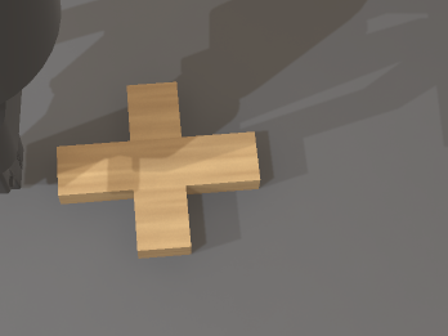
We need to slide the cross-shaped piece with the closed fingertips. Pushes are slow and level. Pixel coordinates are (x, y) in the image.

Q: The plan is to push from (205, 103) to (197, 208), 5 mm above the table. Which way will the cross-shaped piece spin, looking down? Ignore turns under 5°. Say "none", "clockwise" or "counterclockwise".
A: clockwise
